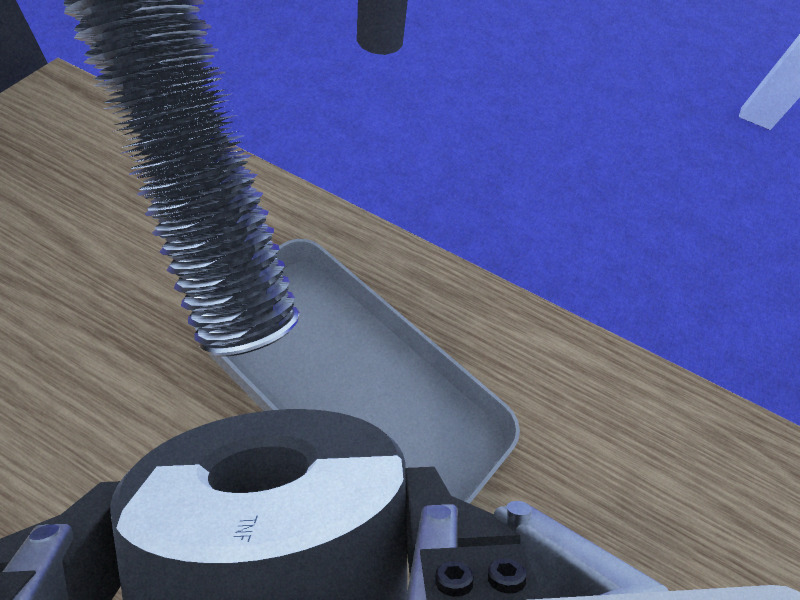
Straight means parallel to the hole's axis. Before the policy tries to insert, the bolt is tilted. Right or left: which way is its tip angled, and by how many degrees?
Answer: Right, 13 degrees
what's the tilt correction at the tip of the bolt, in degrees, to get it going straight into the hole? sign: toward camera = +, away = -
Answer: +8°
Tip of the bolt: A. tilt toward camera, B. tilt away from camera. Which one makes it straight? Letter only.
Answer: A
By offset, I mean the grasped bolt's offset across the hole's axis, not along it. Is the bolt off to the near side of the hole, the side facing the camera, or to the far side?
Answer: near
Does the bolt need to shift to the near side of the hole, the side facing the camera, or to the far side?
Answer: far
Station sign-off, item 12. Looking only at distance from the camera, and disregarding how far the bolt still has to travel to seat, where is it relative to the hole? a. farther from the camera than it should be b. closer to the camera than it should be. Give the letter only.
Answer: b
